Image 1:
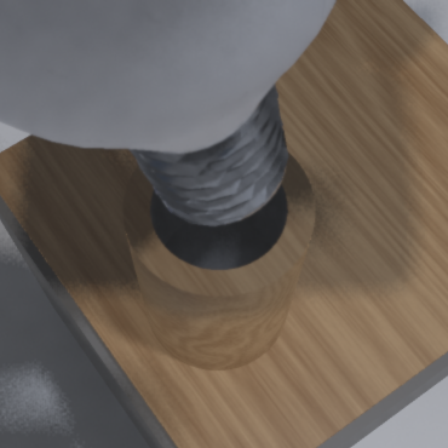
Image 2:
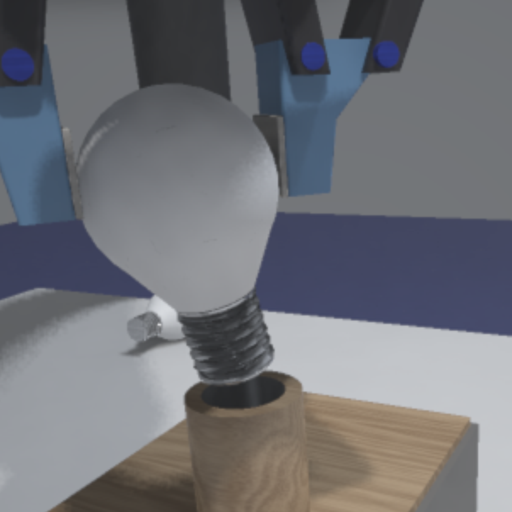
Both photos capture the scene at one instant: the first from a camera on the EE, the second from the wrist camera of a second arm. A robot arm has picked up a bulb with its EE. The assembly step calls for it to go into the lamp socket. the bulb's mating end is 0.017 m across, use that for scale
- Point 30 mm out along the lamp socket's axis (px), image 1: (223, 20)
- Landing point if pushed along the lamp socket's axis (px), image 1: (219, 187)

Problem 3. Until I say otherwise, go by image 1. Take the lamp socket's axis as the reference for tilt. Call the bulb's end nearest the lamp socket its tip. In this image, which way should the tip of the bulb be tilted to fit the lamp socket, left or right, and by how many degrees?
Left, 13 degrees

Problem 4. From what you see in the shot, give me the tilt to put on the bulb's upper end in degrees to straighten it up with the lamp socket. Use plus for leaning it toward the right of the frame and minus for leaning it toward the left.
13°
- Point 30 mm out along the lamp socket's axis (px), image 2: (230, 248)
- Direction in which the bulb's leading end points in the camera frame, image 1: [0.23, 0.25, 0.94]

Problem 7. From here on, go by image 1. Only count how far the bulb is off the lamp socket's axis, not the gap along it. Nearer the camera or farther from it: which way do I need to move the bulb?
Nearer the camera.
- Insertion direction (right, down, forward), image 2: [0.05, 0.94, 0.32]
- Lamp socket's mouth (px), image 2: (243, 391)
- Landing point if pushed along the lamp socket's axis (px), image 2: (238, 386)

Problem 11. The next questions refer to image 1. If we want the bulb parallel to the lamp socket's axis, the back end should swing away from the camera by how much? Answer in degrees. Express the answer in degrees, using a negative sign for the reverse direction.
3

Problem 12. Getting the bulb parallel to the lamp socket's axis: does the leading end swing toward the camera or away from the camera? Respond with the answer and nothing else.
Toward
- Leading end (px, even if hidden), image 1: (220, 165)
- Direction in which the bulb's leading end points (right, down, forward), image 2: [0.22, 0.87, 0.45]
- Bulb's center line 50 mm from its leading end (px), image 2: (159, 125)
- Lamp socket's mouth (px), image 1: (219, 207)
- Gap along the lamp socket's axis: 4.8 mm
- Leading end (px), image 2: (236, 365)

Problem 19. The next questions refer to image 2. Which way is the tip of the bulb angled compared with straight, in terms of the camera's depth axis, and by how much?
Away from the camera, 7°
